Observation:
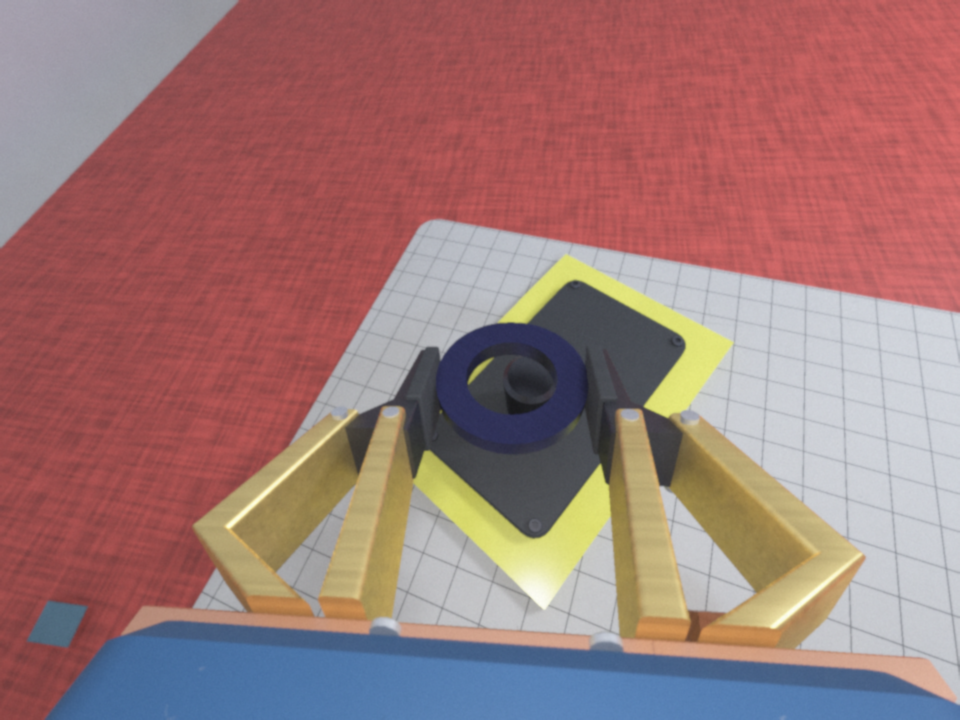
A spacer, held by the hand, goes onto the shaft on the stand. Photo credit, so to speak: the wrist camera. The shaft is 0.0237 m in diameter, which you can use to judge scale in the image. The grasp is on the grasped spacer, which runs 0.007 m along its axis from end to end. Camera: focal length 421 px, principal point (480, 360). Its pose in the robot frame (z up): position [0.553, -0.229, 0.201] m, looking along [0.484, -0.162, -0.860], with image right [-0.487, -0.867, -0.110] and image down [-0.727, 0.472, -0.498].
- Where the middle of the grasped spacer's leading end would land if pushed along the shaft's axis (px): (513, 409)
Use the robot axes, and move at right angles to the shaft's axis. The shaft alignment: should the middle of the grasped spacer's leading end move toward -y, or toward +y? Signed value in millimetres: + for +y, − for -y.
-14.1
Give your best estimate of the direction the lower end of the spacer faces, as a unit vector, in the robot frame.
[-0.11, 0.14, -0.98]
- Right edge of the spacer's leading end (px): (584, 387)
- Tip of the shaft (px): (531, 375)
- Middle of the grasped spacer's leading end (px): (511, 388)
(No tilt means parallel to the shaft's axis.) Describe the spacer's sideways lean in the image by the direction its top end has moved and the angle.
Right, 4°
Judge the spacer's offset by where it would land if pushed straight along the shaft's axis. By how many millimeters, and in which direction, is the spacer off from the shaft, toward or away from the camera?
14.6 mm toward the camera
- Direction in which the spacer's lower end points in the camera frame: [0.04, 0.64, 0.77]
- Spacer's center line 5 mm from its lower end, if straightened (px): (510, 382)
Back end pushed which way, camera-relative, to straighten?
Toward the camera.
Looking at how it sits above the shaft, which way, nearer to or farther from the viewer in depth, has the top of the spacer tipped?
Away from the viewer
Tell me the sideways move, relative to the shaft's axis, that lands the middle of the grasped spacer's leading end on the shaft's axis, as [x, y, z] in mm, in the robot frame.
[8.8, -14.1, 0.0]
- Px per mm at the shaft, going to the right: 2.4
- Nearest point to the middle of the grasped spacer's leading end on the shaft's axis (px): (530, 352)
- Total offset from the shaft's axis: 16.6 mm
